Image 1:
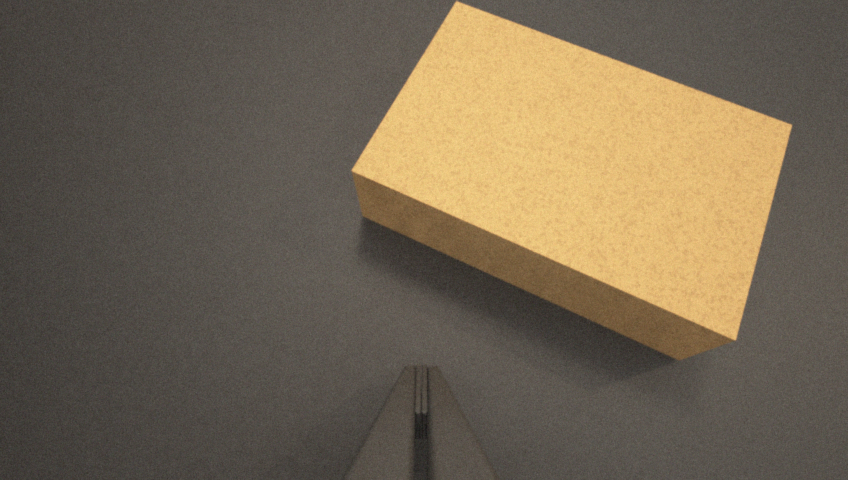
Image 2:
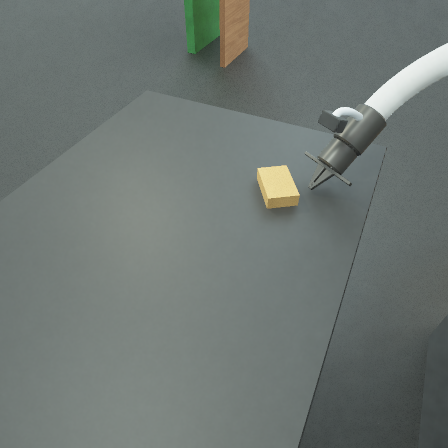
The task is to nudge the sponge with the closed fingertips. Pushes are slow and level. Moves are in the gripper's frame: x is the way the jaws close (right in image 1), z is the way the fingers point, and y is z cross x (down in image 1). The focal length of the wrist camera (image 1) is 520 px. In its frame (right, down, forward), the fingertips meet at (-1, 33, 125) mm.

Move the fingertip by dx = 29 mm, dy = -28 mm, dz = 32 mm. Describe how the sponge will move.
It slides along with almost no turn.

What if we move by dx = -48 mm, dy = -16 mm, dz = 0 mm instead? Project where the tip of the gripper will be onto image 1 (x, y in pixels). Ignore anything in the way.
(209, 319)

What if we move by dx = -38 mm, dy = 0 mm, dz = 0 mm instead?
(264, 375)
